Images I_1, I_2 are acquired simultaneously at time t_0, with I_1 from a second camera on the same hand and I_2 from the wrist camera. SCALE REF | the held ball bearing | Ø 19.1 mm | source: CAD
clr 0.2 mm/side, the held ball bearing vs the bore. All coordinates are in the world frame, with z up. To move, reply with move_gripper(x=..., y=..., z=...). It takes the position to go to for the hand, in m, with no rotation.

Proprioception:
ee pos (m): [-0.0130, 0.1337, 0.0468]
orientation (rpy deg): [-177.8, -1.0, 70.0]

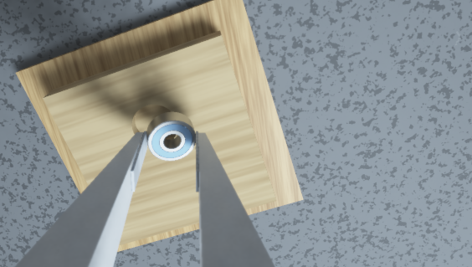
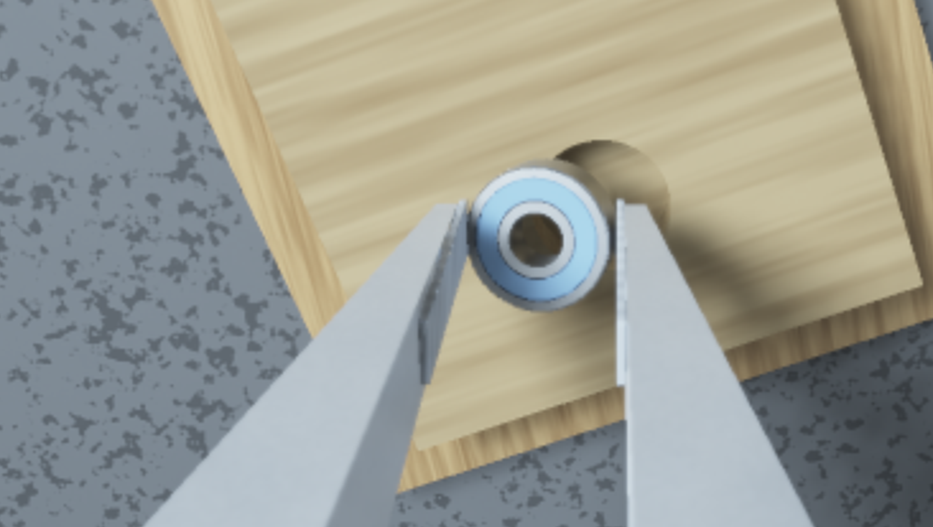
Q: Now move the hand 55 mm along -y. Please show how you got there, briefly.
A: Now at [-0.0130, 0.1337, 0.0468]
Move by [0.0000, -0.0550, 0.0000]
x: -0.0130 + 0.0000 = -0.0130
y: 0.1337 - 0.0550 = 0.0787
z: 0.0468 + 0.0000 = 0.0468
So: move_gripper(x=-0.0130, y=0.0787, z=0.0468)

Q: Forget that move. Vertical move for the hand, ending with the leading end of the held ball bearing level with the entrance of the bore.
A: move_gripper(x=-0.0130, y=0.1337, z=0.0398)
